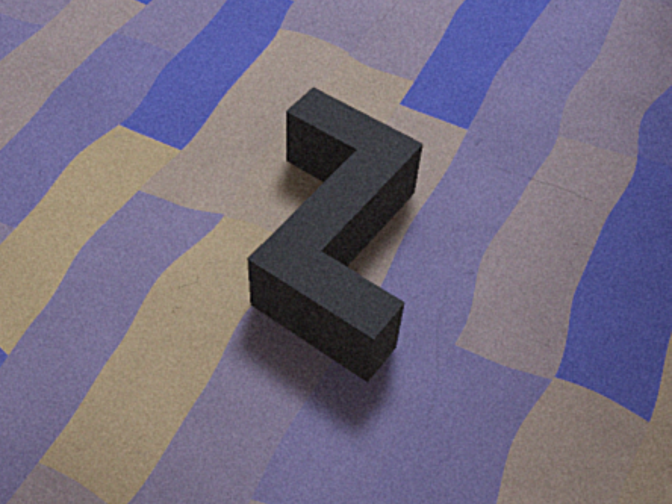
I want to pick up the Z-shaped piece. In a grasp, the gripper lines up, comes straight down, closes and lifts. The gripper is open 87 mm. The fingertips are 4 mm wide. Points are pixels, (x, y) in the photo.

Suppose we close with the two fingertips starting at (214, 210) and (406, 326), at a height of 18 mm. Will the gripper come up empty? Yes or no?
No
